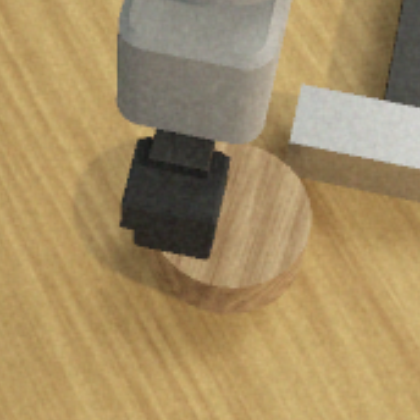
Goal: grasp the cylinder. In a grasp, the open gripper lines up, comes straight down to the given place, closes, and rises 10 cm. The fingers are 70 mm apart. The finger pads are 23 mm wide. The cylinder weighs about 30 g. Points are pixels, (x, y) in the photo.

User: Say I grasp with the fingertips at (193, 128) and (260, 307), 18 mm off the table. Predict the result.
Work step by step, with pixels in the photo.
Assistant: Way in: clear.
The fingers overlap it by 4 mm from their tips.
Width at the pads: 53 mm
Once gripped, the pads press on it head-on.
Weight: about 30 g
Center of mass: (228, 227), 1 mm horizontally from the middle of where it's gripped
The pads can hold that.
Answer: It's held firmly, and lifts cleanly.
